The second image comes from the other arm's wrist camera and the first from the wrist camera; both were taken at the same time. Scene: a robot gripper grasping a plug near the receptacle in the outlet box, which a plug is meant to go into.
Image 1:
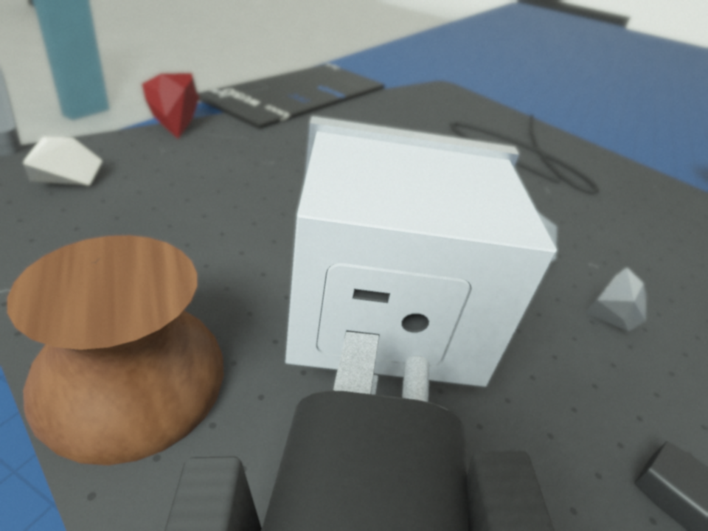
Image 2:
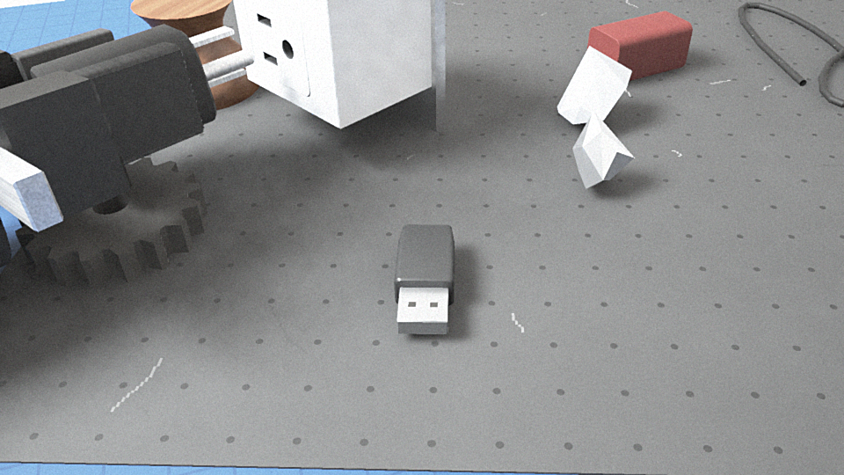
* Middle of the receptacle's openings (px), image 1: (389, 319)
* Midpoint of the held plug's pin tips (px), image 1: (388, 358)
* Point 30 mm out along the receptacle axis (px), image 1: (394, 444)
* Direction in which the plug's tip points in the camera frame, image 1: [0.15, -0.65, 0.75]
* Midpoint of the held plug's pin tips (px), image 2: (243, 52)
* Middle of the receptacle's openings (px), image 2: (276, 44)
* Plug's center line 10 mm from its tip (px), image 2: (213, 63)
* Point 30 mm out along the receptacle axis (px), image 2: (191, 74)
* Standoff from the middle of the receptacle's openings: 11.7 mm
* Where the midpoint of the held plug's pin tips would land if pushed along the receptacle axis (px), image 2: (275, 41)
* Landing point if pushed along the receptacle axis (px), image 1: (386, 317)

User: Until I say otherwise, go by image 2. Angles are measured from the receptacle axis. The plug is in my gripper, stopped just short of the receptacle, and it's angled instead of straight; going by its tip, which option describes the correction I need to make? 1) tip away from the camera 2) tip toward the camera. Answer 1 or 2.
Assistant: 1

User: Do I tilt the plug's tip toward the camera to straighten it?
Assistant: No.

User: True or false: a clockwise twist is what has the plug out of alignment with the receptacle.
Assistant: False

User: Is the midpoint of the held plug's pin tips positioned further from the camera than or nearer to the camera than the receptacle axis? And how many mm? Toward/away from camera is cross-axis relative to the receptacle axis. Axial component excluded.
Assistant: 0.4 mm further

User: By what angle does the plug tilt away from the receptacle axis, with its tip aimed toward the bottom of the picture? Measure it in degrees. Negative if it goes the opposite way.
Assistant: 0

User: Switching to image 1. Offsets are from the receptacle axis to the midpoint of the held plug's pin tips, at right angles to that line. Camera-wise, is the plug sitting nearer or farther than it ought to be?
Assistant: nearer

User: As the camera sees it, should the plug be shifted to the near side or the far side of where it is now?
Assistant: the far side

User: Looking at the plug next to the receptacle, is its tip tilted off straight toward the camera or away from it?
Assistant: Its tip is tilted off toward the camera.

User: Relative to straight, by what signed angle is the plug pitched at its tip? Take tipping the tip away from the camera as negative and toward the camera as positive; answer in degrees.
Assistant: +2°
